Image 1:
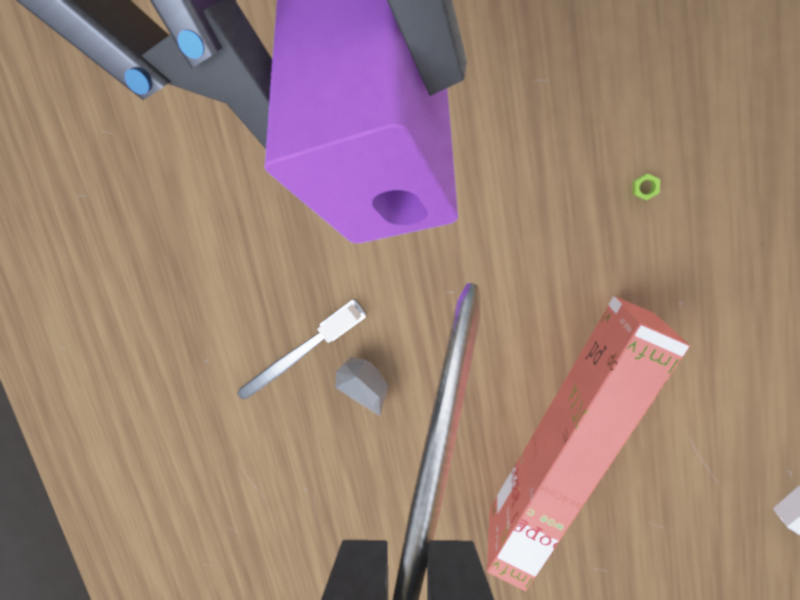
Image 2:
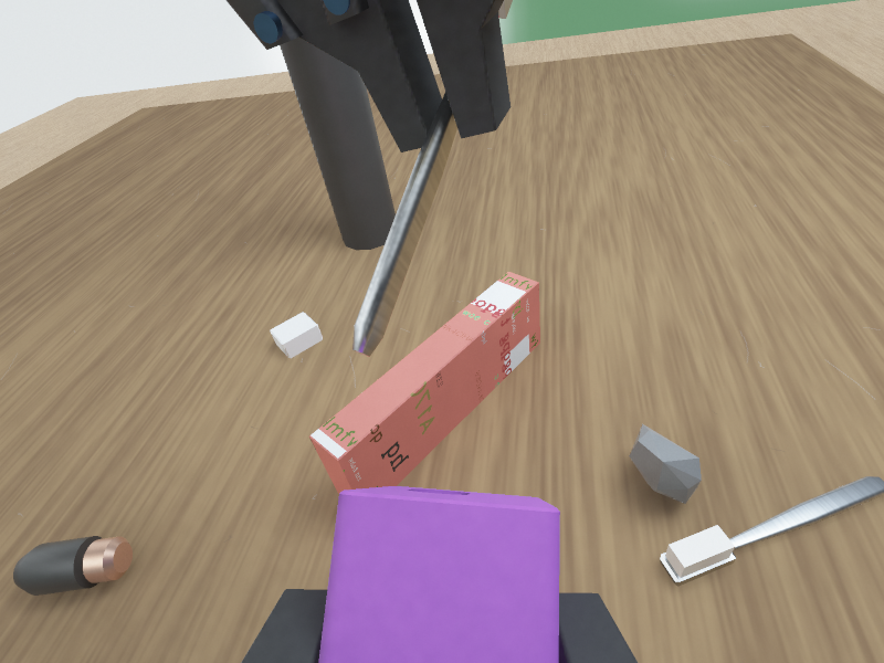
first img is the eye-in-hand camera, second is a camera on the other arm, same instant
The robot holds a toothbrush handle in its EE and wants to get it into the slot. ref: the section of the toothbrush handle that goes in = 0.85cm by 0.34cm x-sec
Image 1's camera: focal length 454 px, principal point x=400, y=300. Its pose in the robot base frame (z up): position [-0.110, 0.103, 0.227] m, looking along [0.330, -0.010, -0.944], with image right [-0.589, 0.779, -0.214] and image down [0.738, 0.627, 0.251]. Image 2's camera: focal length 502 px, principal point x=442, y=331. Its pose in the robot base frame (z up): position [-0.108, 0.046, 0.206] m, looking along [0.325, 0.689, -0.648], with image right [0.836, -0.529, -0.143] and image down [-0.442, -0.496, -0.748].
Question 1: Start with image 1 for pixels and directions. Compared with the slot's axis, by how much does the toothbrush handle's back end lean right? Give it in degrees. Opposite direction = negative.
-16
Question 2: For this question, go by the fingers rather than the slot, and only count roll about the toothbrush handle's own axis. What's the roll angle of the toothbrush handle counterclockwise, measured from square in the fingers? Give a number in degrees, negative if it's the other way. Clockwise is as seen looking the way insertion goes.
17
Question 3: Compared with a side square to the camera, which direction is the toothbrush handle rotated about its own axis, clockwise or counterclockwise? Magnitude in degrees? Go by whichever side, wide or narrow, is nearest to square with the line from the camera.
counterclockwise, 13°
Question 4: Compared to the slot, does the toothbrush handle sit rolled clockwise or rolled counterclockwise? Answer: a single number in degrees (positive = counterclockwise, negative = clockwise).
-4
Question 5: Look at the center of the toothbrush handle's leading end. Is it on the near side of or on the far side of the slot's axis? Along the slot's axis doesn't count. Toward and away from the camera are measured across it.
near side
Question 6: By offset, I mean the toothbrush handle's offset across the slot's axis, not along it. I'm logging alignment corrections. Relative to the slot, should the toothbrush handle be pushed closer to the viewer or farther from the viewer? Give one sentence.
It should be pushed farther from the viewer.
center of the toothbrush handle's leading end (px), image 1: x=473, y=288
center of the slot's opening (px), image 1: x=400, y=208
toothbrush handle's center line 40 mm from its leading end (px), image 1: x=420, y=534
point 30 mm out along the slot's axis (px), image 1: x=405, y=348
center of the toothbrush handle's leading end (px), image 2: x=361, y=353
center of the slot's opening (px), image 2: x=439, y=491
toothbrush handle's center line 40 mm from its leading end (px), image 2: x=436, y=148
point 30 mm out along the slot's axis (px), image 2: x=451, y=318
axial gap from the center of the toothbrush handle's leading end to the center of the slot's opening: 21.8 mm
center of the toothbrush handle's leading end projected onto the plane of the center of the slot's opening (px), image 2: x=345, y=485
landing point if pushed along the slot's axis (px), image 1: x=463, y=181
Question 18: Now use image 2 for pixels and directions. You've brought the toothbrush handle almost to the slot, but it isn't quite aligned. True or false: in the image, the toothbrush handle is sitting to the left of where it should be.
True
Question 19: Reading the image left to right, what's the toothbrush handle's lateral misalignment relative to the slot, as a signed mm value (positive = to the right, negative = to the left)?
-15.4 mm
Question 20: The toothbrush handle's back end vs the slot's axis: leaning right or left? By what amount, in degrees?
right, 14°
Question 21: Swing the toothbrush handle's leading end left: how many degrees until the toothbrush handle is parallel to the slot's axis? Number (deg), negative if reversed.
-14
